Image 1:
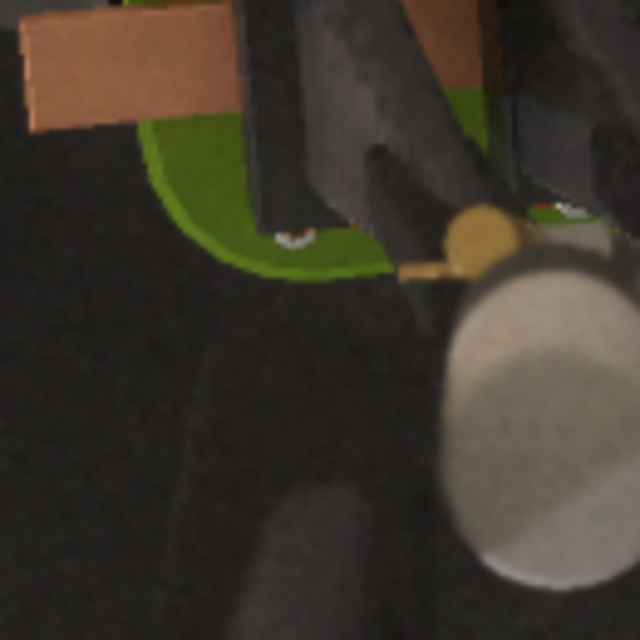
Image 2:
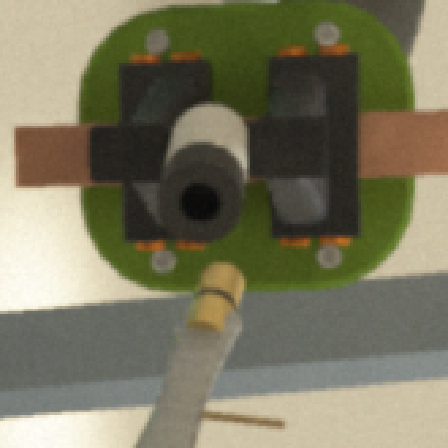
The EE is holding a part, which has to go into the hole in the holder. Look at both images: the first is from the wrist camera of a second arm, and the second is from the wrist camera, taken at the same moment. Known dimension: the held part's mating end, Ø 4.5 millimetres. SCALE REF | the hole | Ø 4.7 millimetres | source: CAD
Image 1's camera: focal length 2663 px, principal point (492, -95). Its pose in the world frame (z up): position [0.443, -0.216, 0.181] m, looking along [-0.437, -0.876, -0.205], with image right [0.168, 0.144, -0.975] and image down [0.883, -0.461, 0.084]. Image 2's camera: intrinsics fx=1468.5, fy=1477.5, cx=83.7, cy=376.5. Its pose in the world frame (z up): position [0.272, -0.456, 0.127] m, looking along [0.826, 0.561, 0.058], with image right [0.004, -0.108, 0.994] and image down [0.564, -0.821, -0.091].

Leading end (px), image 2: (223, 279)
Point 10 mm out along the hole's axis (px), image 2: (194, 234)
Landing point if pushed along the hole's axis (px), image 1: (473, 331)

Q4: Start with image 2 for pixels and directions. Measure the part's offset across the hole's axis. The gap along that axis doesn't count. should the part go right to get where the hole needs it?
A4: no

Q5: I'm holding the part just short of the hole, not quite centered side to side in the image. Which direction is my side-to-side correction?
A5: Leftward.

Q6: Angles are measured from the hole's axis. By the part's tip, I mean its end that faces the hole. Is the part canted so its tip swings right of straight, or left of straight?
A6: Right

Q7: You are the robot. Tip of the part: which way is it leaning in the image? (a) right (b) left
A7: a
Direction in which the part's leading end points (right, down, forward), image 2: [0.27, -0.64, 0.72]
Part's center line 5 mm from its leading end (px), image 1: (497, 248)
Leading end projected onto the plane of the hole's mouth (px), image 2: (233, 195)
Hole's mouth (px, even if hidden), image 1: (553, 343)
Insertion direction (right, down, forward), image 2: [0.13, -0.45, 0.88]
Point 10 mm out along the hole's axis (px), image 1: (551, 304)
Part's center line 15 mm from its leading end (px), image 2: (191, 373)

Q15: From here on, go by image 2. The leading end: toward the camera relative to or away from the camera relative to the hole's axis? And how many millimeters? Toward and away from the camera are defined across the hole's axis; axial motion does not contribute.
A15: 1.5 mm toward

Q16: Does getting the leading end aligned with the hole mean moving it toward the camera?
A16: No
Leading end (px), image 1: (481, 243)

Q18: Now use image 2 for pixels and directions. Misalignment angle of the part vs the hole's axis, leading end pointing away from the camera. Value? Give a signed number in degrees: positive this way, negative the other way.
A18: -15

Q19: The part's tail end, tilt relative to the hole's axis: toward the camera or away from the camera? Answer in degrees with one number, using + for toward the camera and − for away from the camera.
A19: -15
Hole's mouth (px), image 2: (199, 203)

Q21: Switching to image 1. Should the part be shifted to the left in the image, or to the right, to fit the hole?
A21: It should be shifted to the right.

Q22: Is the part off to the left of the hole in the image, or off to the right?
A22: It's off to the left.
